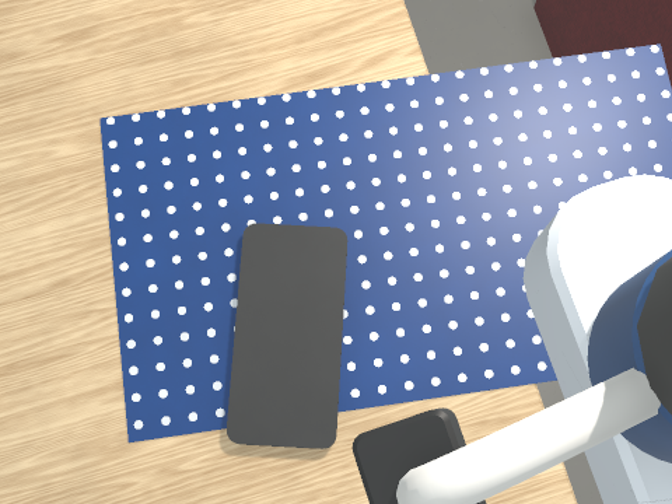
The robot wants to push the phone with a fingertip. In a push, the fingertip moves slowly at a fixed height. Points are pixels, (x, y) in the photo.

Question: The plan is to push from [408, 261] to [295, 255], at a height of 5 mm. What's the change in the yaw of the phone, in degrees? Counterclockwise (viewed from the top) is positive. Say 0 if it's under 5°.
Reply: 22
